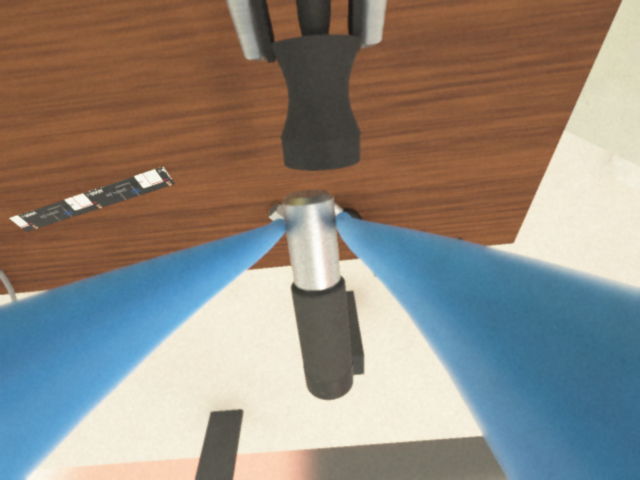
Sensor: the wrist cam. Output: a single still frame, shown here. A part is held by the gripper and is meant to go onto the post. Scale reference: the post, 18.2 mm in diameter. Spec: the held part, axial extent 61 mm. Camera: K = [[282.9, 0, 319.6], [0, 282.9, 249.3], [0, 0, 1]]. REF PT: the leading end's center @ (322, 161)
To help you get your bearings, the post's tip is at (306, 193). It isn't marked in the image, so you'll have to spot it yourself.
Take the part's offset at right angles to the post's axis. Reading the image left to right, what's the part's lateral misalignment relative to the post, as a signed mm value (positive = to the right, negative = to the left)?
+6.3 mm
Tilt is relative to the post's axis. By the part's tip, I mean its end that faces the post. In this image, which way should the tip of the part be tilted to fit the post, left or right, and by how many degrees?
Right, 2 degrees
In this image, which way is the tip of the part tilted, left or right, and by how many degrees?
Left, 2 degrees
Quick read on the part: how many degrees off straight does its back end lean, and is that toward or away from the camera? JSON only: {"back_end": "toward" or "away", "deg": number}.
{"back_end": "toward", "deg": 7}
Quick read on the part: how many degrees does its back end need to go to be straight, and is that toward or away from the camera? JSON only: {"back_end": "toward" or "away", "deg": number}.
{"back_end": "away", "deg": 7}
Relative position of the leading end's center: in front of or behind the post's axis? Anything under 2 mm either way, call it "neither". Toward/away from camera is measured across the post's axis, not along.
neither
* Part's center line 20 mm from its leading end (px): (318, 93)
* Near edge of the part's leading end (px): (324, 170)
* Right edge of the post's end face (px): (327, 191)
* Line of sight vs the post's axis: 79 degrees
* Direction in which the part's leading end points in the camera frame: [0.06, 0.88, 0.48]
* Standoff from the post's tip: 9.8 mm
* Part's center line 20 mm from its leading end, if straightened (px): (315, 94)
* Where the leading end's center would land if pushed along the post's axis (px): (325, 191)
